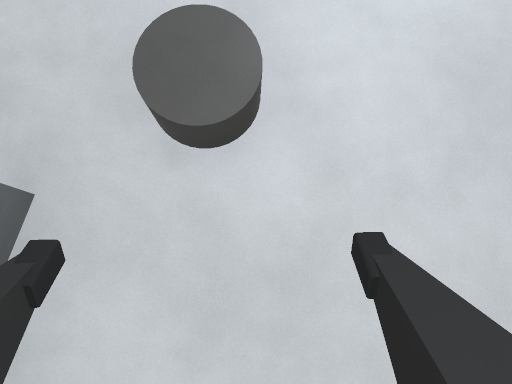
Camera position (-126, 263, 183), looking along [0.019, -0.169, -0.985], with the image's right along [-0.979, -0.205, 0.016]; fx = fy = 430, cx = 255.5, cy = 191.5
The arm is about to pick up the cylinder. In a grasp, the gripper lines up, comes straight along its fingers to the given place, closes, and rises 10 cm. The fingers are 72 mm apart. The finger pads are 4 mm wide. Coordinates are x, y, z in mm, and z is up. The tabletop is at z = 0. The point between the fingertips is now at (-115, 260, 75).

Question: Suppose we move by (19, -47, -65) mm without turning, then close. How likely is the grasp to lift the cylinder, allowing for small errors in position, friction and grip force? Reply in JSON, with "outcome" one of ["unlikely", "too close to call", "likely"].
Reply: {"outcome": "unlikely"}
